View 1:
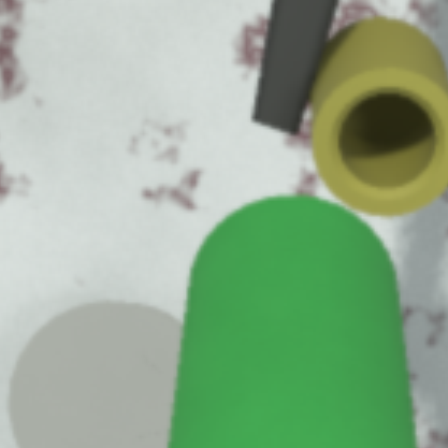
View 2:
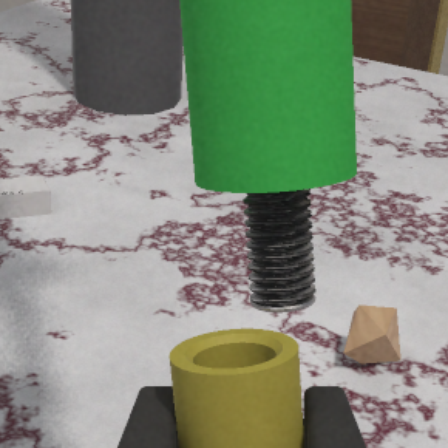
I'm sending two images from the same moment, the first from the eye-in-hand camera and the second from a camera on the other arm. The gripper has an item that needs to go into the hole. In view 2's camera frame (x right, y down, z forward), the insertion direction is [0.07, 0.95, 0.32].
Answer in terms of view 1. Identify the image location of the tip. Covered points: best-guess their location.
(293, 236)
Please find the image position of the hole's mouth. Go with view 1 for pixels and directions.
(387, 144)
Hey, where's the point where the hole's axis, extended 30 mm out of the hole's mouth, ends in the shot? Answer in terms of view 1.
(401, 232)
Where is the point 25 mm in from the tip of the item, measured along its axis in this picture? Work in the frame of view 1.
(293, 318)
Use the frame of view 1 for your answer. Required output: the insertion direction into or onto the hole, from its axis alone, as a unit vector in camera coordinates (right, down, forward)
[-0.02, -0.49, 0.87]
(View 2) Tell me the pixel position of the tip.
(283, 302)
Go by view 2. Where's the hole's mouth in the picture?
(233, 350)
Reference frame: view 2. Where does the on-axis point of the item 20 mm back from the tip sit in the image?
(275, 167)
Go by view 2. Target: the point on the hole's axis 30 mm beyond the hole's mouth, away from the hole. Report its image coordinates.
(215, 124)
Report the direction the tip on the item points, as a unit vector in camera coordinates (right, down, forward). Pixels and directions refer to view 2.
[0.07, 0.95, 0.31]
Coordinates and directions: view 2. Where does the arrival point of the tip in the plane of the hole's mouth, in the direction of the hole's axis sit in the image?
(284, 315)
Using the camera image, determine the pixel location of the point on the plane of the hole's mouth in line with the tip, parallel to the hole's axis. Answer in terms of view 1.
(293, 231)
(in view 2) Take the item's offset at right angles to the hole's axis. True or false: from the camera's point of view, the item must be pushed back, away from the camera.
False
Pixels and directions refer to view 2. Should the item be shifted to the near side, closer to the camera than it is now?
Yes
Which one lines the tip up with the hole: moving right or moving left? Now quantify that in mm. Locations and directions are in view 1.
11.7 mm right
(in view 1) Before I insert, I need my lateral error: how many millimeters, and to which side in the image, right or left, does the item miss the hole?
11.7 mm, left
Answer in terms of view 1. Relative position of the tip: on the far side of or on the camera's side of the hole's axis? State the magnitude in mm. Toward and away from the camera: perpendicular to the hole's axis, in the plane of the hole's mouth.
9.5 mm to the far side
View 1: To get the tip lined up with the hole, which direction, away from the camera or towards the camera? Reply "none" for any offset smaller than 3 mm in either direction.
towards
